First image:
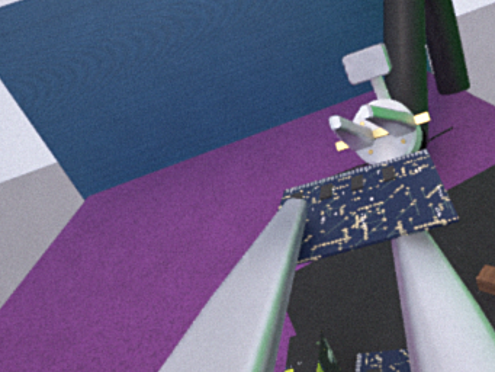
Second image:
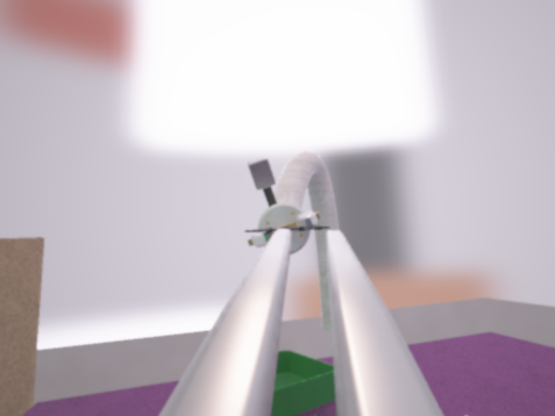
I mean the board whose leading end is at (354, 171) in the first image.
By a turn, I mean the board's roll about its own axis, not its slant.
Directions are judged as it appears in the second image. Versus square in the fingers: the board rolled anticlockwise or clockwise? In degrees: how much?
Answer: clockwise, 19°

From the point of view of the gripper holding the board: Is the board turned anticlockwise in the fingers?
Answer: yes

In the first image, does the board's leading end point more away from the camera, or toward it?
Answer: away
